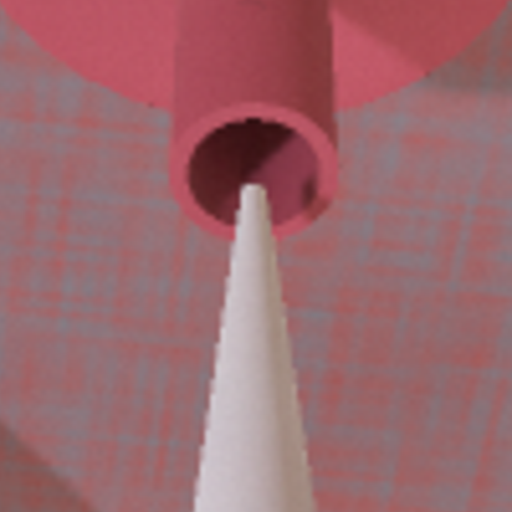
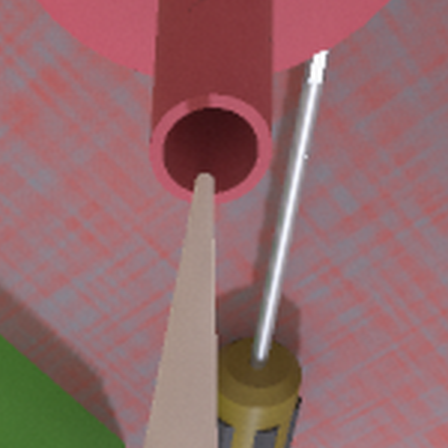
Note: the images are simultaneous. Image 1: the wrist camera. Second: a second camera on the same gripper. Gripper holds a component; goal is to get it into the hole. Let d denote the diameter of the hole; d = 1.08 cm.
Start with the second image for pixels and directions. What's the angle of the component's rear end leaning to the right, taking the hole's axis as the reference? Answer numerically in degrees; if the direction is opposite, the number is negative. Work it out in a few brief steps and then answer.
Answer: Tip at (204, 180)
30 mm back along its center line: (185, 398)
If it were straight, that would be at (197, 389)
The difference has a component of 11.7 px to the left
At about 9.77 px/mm, that's 11.7 / 9.77 = 1.2 mm
Its rear end leans asin(1.2 / 30) = 2° that way, so its tip points to the right
Final answer: -2
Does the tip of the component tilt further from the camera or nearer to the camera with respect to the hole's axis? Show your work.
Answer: If it were straight, the component would be seen about 39° from end-on
It's seen about 41° from end-on
Its rear end leans 41 - 39 = 2° further from the camera, so its tip points nearer to the camera
Final answer: Nearer
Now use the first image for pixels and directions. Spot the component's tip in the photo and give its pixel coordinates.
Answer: (253, 193)
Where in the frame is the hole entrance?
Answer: (253, 174)
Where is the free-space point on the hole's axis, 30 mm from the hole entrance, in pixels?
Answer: (254, 423)
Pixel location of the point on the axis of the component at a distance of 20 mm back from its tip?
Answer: (254, 343)
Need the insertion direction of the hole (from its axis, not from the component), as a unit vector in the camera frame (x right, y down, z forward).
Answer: [0.00, -0.58, 0.81]
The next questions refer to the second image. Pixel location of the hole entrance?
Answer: (210, 152)
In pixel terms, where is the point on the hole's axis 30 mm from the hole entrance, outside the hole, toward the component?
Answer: (203, 358)
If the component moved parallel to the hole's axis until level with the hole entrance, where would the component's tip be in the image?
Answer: (205, 156)
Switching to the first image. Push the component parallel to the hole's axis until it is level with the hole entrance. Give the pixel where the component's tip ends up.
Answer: (253, 166)
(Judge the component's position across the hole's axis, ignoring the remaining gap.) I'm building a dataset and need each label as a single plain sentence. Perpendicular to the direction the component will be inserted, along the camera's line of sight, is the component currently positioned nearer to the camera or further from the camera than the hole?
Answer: It is positioned nearer to the camera.
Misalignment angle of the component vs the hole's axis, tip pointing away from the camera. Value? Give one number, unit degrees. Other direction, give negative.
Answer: 3
